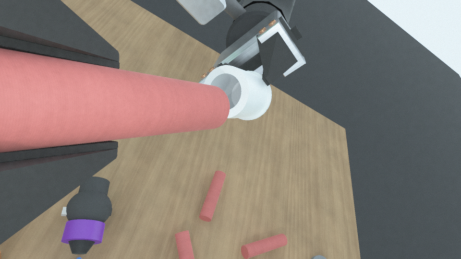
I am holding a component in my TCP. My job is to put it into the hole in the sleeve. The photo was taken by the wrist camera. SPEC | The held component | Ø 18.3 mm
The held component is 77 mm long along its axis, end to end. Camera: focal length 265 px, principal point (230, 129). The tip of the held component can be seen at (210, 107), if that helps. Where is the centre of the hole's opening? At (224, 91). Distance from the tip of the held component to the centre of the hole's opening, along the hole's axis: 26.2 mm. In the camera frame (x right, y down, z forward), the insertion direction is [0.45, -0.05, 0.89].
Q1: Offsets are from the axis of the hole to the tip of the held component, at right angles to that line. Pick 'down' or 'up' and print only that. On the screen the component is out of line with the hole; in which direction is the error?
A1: down
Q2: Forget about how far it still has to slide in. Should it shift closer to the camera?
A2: No
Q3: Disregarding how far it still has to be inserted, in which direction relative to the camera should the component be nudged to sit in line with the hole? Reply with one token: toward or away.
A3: away
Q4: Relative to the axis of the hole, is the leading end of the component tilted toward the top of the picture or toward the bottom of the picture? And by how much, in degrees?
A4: Up, 1°
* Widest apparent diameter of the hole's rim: 37 px
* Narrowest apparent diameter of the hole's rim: 32 px
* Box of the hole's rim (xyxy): [209, 73, 241, 110]
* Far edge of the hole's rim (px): (209, 90)
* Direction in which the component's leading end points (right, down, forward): [0.45, -0.06, 0.89]
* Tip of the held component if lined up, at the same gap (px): (195, 87)
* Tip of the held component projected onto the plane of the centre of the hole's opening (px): (237, 108)
